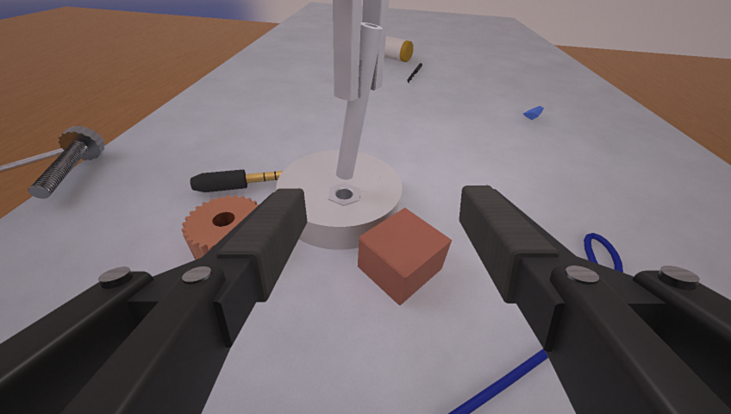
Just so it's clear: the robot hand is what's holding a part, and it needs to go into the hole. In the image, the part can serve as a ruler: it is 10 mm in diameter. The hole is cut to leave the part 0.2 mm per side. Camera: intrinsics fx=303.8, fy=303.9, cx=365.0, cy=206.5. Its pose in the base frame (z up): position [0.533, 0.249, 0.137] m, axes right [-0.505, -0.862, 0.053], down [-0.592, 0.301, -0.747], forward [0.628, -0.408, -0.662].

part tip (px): (344, 174)
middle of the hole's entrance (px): (344, 193)
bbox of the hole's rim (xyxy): [335, 188, 352, 198]
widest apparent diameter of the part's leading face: 17 px
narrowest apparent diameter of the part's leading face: 9 px
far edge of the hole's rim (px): (344, 188)
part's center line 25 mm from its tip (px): (351, 135)
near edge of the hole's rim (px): (344, 198)
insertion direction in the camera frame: [-0.05, 0.75, 0.66]

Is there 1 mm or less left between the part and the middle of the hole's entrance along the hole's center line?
no
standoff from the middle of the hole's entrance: 14 mm
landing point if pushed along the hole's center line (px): (344, 193)

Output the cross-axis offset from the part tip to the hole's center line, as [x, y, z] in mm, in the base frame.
[0.0, 0.0, 0.0]

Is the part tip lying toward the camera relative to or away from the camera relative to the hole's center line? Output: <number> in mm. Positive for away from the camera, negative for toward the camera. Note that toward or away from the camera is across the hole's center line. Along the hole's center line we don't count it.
0

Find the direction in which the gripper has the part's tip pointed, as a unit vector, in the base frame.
[0.03, 0.14, -0.99]

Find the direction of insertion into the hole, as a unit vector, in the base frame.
[0.00, 0.00, -1.00]

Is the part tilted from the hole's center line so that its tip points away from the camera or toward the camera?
toward

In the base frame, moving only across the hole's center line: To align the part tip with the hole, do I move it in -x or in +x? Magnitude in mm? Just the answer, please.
0 mm
